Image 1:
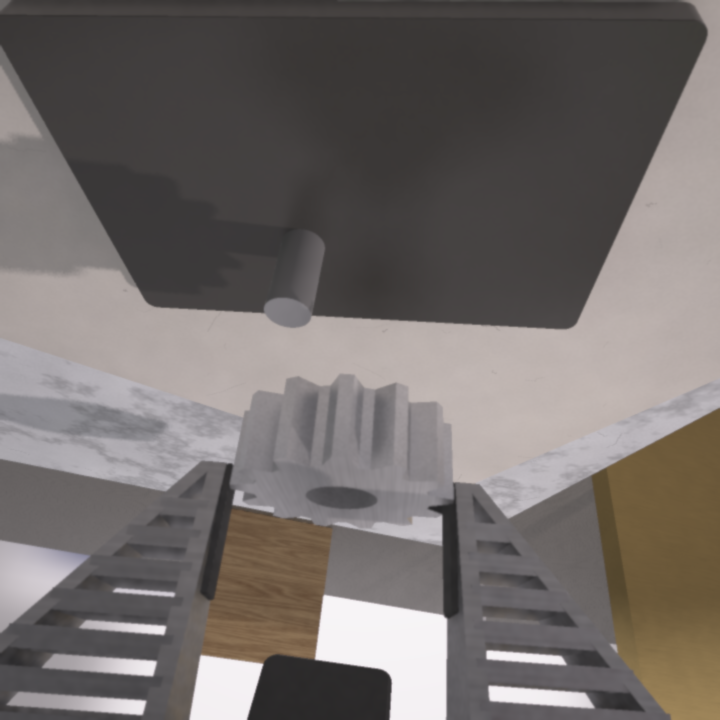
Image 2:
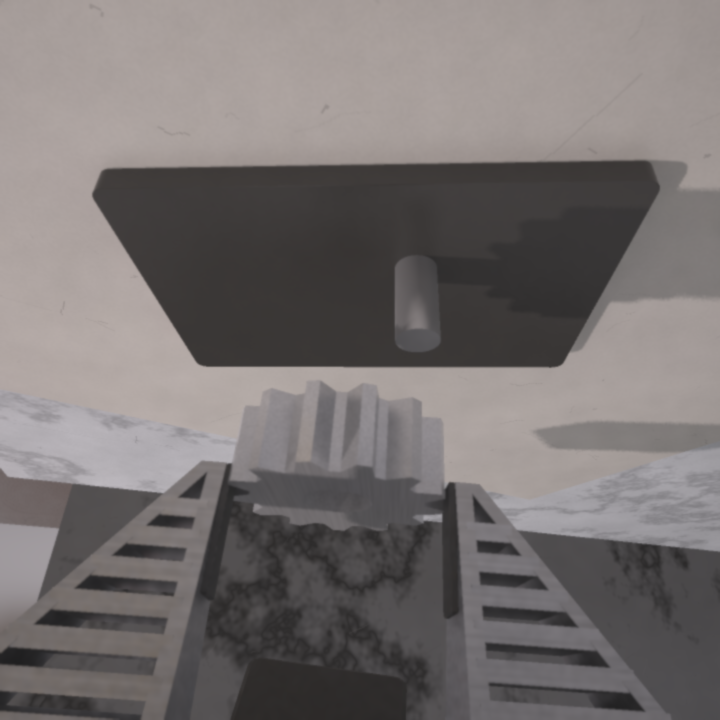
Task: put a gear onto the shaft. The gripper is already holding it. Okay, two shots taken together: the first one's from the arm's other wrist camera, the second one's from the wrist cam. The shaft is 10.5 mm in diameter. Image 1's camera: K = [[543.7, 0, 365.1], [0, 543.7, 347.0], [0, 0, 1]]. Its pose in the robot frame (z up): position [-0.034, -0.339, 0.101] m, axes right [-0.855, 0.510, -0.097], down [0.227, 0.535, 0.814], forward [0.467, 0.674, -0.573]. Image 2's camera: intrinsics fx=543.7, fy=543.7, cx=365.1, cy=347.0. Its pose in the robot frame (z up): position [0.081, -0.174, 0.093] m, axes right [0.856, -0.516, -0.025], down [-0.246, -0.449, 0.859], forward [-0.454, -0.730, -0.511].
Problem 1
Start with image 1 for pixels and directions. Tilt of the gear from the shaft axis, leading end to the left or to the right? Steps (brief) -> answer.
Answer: Leading end at (347, 425)
10 mm back along its center line: (343, 473)
If it were straight, that would be at (341, 472)
The difference has a component of 2.2 px to the right
At about 5.28 px/mm, that's 2.2 / 5.28 = 0.4 mm
Its rear end leans asin(0.4 / 10) = 2° that way, so its leading end points to the left
So: left
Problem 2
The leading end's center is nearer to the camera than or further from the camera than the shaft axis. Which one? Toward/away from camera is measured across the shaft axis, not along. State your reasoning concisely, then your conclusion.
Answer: Image 1: leading end at (347, 425), shaft at (287, 313)
Image 2: leading end at (343, 429), shaft at (417, 340)
Let g be the gap along the axis, d the offset away from image 1's camera, and s the offset to the right in image 1
s ≈ 16.4 mm
In image 1 it looks 18.9 mm out along the axis: 0.8 g + 0.6 d - 0.05 s = 18.9
In image 2 it looks 17.6 mm out along the axis: 0.85 g - 0.5 d - 0.14 s = 17.6
Solving: g = 24.0 mm, d = 0.9 mm
So: further
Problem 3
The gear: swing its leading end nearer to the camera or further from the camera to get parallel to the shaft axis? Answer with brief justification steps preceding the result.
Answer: If it were straight, the gear would be seen about 63° from end-on
It's seen about 65° from end-on
Its rear end leans 65 - 63 = 2° further from the camera, so its leading end points nearer to the camera
So: further
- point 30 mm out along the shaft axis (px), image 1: (259, 437)
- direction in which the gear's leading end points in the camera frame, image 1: [0.06, -0.84, 0.54]
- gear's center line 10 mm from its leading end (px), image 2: (338, 477)
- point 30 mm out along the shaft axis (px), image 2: (421, 467)
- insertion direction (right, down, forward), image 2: [0.02, -0.86, 0.51]
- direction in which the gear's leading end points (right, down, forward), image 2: [0.06, -0.84, 0.54]
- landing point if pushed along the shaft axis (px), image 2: (348, 330)
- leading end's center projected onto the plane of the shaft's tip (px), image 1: (360, 329)
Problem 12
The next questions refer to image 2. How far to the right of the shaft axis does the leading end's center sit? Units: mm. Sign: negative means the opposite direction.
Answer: -15.9
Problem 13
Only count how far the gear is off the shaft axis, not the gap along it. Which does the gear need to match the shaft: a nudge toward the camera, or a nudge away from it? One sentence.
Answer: It needs a nudge away from the camera.
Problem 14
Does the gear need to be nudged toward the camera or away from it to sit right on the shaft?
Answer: Away from it
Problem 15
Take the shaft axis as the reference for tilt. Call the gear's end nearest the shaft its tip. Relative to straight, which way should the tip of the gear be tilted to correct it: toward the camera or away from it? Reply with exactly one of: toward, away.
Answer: toward
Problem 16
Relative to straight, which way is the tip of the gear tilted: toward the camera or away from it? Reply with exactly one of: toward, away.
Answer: away
